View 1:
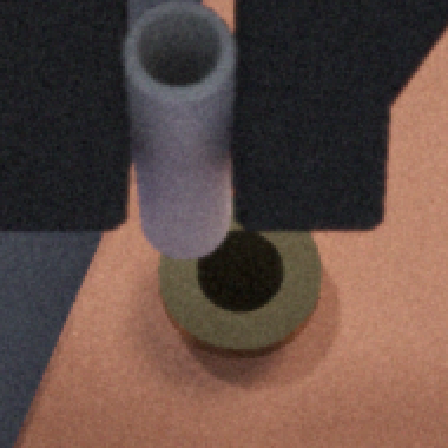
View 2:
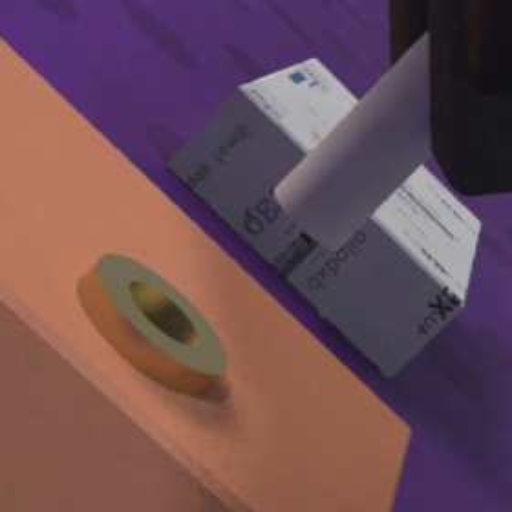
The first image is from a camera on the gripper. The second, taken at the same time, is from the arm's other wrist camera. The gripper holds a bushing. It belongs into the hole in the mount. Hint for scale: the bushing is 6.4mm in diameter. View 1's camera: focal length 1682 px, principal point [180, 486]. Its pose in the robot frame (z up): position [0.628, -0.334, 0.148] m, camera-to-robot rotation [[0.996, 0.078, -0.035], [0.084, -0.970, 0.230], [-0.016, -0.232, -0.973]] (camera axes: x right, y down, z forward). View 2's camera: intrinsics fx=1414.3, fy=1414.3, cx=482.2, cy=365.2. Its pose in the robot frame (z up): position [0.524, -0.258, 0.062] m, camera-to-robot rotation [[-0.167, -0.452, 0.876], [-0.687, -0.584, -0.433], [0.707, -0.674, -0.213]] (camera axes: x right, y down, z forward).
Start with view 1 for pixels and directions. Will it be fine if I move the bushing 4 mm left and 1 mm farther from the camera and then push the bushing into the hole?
Not yet. That move goes the wrong way. Move the bushing 4 mm right and 1 mm farther from the camera. Then guide it straight in.
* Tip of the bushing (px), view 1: [185, 217]
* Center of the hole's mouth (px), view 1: [240, 271]
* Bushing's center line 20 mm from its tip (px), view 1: [180, 85]
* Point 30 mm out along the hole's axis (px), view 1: [249, 96]
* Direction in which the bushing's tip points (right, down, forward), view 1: [0.02, 0.23, 0.97]
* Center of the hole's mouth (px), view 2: [164, 313]
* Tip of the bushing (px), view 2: [306, 219]
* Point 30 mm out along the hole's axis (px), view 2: [434, 34]
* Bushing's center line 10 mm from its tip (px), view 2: [400, 122]
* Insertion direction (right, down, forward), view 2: [-0.71, 0.67, 0.21]
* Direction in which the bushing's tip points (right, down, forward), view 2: [-0.71, 0.67, 0.21]
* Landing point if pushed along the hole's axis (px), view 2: [179, 348]
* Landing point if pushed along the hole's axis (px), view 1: [187, 286]
